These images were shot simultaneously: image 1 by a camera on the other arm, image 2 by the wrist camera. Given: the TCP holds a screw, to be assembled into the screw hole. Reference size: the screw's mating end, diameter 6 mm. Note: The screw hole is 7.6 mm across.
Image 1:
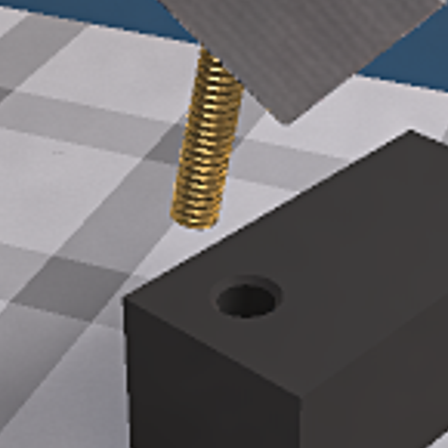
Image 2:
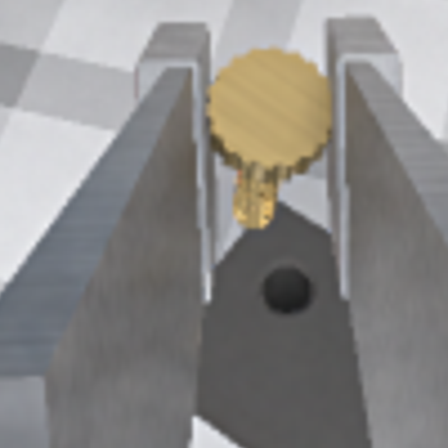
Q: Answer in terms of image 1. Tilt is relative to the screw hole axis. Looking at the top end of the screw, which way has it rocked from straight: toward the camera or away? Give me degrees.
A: Away from the camera, 3.5°

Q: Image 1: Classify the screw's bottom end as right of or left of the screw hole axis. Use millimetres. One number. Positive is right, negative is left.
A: -6.5

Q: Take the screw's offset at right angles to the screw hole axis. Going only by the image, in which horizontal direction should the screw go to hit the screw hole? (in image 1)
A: Rightward
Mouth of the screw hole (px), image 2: (286, 286)
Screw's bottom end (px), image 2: (252, 210)
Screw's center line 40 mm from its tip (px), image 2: (271, 106)
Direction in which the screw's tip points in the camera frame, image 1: [-0.21, 0.84, 0.50]
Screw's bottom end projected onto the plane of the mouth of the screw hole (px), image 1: (195, 314)
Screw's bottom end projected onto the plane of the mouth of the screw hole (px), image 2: (255, 251)

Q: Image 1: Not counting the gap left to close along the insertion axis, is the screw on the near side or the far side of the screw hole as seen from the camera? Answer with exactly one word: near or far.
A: near

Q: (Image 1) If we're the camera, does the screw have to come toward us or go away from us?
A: away from us
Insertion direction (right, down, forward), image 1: [-0.04, 0.82, 0.57]
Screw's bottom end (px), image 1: (193, 218)
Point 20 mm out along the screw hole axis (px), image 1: (247, 159)
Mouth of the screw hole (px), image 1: (246, 295)
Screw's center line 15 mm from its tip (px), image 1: (215, 105)
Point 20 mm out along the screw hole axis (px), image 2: (286, 229)
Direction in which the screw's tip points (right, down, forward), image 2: [-0.08, 0.39, 0.92]

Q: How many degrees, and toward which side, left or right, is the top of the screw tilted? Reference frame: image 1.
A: 10.4 degrees, right

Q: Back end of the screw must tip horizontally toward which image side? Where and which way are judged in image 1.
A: Left

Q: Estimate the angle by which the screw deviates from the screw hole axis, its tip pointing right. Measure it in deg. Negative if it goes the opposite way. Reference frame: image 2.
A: -4.4
